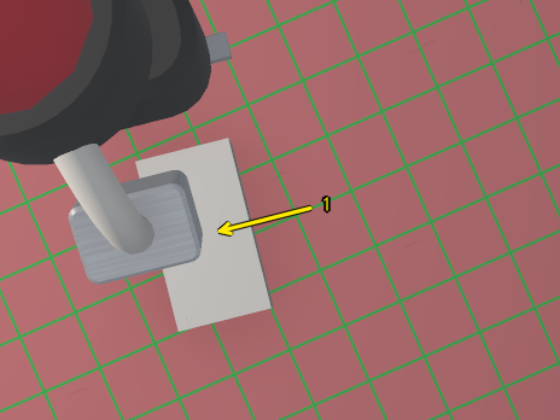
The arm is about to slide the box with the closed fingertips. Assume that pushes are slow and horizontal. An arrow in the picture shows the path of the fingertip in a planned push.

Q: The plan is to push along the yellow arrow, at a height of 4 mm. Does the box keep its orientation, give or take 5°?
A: Yes.
